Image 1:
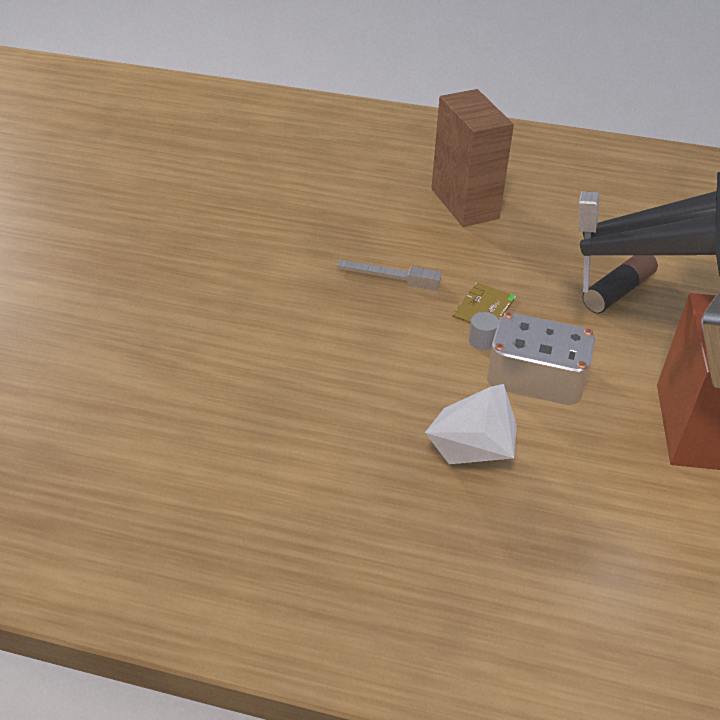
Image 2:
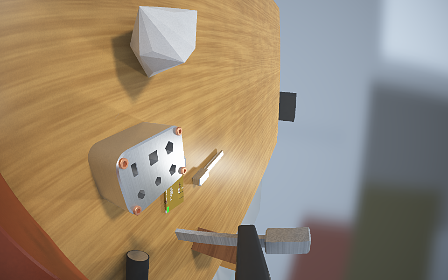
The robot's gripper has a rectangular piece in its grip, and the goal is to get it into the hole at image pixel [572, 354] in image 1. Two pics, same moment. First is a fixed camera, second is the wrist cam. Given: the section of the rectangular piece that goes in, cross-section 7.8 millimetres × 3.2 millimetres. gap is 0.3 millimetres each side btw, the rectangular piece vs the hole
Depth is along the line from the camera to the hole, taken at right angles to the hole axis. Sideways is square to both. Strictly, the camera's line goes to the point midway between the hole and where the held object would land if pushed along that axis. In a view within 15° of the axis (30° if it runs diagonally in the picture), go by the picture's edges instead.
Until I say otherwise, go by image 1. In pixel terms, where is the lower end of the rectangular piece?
(586, 288)

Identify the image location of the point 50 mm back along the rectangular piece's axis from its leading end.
(587, 234)

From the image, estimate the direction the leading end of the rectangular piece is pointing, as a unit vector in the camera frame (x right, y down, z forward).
[0.17, 0.64, 0.75]

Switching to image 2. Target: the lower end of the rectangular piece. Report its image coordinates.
(177, 234)

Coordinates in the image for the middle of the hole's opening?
(134, 170)

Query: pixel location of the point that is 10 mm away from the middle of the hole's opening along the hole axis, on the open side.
(146, 174)

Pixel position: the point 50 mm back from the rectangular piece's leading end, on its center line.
(254, 241)

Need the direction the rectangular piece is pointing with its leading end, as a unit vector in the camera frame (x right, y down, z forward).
[-0.96, 0.07, 0.29]

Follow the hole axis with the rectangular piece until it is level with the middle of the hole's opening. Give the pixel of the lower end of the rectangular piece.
(150, 222)

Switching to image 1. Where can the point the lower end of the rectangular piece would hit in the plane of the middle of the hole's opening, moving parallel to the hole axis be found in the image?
(579, 314)

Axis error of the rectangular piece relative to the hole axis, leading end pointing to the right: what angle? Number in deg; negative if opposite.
8

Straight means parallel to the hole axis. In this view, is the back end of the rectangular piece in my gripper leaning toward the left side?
Yes

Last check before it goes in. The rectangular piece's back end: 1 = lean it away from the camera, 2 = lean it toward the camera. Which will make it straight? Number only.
1

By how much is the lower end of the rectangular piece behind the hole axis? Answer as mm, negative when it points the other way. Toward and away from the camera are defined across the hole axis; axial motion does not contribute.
43.3

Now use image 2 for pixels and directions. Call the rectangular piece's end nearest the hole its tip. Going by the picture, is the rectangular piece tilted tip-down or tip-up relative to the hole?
tip-down

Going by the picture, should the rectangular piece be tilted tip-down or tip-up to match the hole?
tip-up
